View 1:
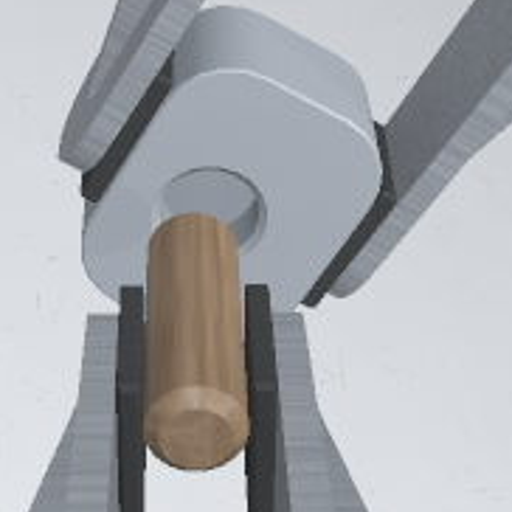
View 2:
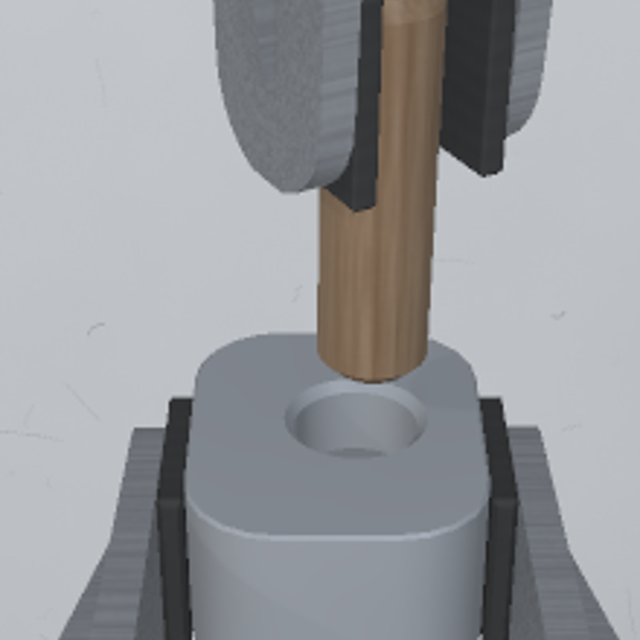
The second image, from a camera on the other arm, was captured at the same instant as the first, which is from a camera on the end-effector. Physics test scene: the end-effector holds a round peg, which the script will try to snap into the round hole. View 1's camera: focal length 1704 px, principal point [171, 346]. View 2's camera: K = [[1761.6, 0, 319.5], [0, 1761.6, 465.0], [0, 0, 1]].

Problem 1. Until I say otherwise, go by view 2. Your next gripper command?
Shift the round peg 1.3 mm left and 1.4 mm closer to the camera. Then push it straight in.
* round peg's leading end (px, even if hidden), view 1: [192, 245]
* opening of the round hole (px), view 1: [209, 218]
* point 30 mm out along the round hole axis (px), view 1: [213, 379]
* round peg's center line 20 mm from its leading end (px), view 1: [194, 347]
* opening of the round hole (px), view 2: [355, 417]
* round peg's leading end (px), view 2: [371, 362]
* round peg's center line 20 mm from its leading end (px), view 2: [378, 158]
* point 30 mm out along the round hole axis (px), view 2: [359, 104]
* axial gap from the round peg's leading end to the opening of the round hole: 4.9 mm
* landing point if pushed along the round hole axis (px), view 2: [371, 408]
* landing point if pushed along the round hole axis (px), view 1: [192, 221]
